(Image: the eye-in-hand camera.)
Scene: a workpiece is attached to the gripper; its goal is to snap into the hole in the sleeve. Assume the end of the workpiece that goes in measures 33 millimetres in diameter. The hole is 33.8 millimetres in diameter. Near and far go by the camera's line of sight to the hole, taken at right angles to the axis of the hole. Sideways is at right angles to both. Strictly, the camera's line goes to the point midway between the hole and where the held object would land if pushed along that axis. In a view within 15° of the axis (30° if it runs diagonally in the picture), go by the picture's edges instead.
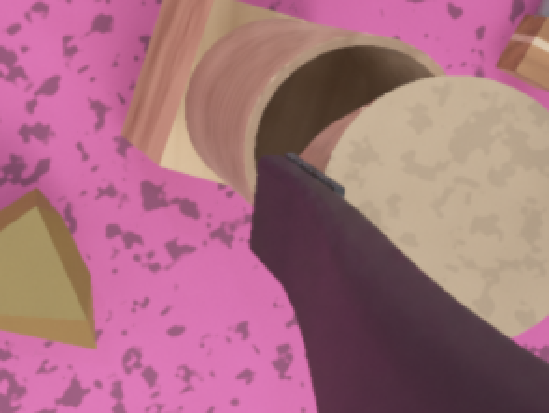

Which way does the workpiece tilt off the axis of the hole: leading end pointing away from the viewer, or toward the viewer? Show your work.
Leading end at (348, 221)
30 mm back along its center line: (424, 214)
If it were straight, that would be at (423, 272)
The difference has a component of 29.3 px toward the viewer
At about 6.89 px/mm, that's 29.3 / 6.89 = 4.3 mm
Its rear end leans asin(4.3 / 30) = 8° that way, so its leading end points away from the viewer
=> away
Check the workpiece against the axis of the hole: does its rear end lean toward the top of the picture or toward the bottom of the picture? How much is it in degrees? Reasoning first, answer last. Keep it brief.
Leading end at (348, 221)
30 mm back along its center line: (424, 214)
If it were straight, that would be at (423, 272)
The difference has a component of 51.0 px toward the top of the picture
At about 7.42 px/mm, that's 51.0 / 7.42 = 6.9 mm
Its rear end leans asin(6.9 / 30) = 13° that way, so its leading end points toward the bottom of the picture
=> 13° up
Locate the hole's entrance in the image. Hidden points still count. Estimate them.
(355, 146)
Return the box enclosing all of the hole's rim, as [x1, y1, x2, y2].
[254, 45, 457, 243]
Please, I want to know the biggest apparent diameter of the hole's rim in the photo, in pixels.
210
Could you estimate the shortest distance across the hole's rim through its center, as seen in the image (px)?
191
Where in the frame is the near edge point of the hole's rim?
(271, 96)
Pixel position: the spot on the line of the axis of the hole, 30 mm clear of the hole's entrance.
(430, 183)
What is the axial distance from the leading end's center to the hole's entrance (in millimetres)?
4.4
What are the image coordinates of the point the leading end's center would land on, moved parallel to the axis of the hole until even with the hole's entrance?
(339, 214)
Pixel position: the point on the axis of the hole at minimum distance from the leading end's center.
(364, 151)
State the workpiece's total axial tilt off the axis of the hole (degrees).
16
